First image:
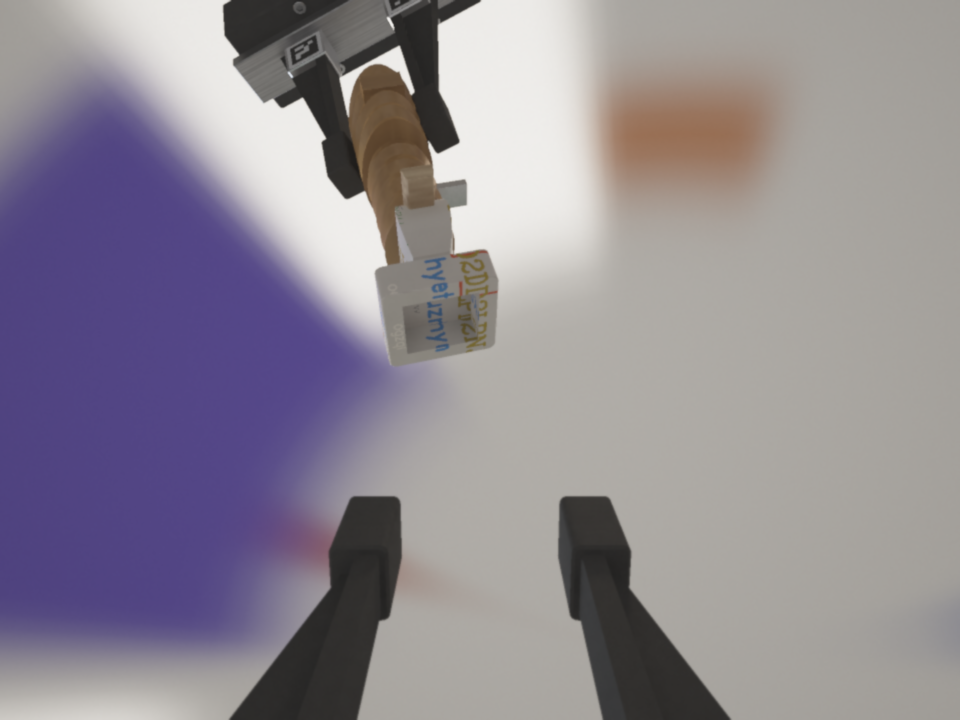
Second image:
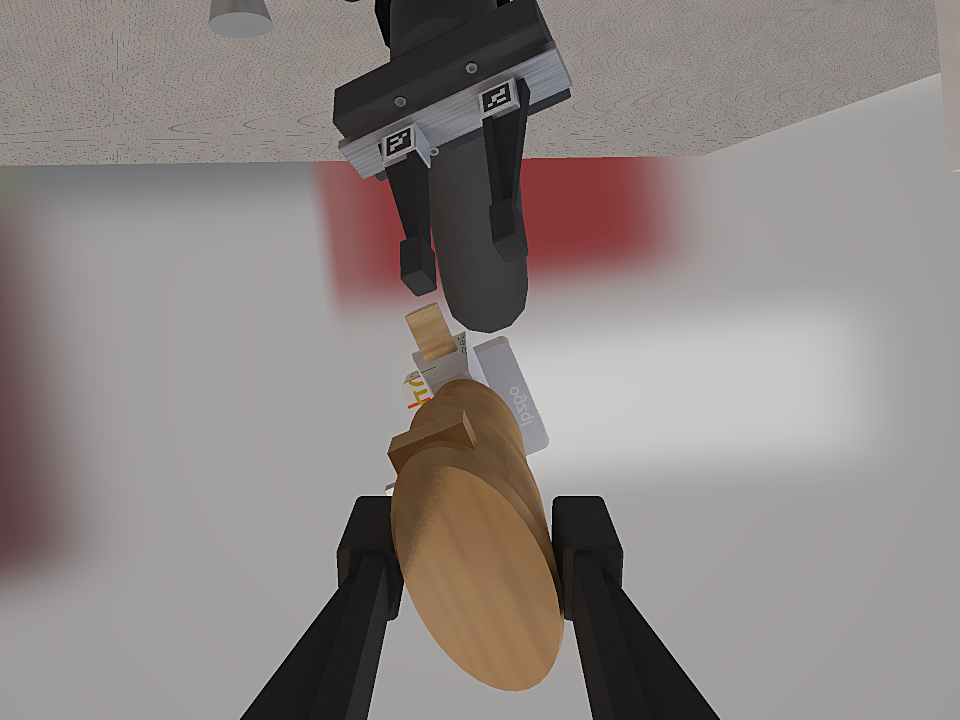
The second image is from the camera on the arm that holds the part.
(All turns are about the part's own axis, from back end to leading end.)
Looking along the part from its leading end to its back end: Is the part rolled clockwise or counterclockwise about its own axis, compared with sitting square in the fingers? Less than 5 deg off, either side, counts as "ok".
Clockwise
